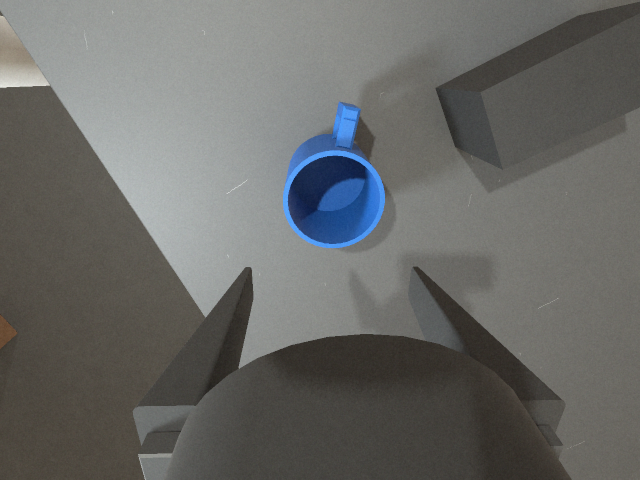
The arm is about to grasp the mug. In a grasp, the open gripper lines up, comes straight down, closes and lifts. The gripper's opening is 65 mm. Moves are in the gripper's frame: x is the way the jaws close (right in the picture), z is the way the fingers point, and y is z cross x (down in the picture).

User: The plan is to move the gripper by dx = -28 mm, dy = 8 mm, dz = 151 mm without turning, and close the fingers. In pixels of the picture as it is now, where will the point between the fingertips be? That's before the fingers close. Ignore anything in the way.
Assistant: (284, 193)

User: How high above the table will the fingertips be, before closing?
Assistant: 46 mm

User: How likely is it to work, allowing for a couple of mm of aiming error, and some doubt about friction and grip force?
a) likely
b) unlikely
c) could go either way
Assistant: a

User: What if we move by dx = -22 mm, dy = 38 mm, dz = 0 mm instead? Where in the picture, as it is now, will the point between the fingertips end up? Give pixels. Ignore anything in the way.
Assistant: (281, 354)

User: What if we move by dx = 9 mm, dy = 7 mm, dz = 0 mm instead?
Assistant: (352, 297)

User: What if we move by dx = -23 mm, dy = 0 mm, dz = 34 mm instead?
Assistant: (281, 247)

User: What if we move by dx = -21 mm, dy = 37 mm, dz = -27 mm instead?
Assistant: (280, 400)
